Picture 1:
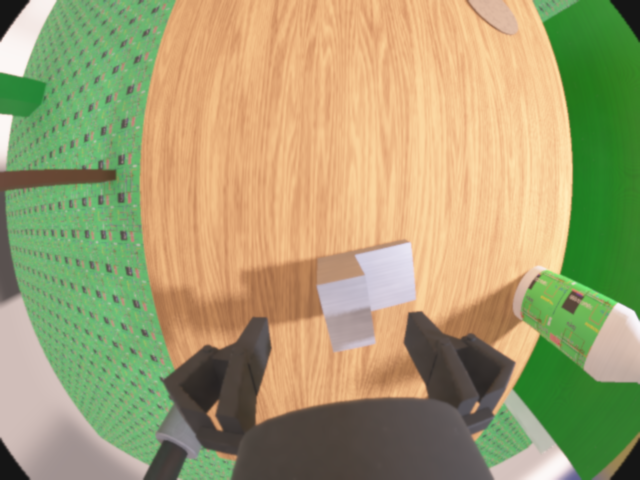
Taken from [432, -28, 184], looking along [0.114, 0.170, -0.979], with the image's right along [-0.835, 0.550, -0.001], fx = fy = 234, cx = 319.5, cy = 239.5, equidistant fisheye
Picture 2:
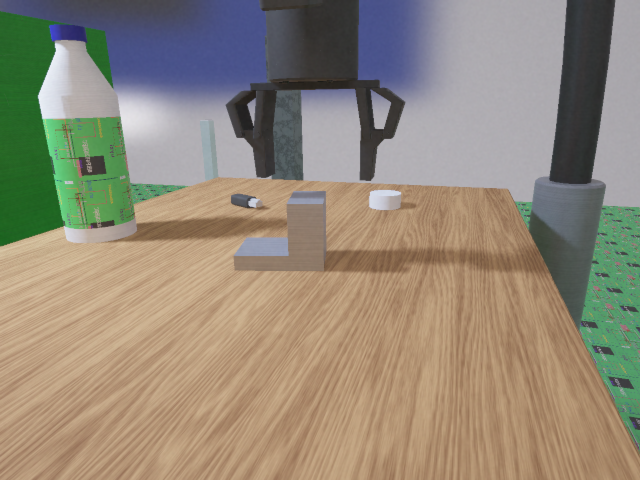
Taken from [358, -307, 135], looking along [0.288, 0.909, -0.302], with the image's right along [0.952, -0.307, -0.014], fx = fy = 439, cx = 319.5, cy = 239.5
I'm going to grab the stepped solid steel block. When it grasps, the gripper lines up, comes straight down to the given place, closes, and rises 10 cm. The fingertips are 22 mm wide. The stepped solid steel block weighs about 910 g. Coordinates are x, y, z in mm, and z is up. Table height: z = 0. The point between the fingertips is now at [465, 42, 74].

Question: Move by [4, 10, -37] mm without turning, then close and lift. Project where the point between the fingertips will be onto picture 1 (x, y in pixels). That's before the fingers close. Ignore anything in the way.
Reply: [337, 315]

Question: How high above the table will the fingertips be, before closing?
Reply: 37 mm

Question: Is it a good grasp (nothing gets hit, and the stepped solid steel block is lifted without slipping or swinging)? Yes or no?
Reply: Yes
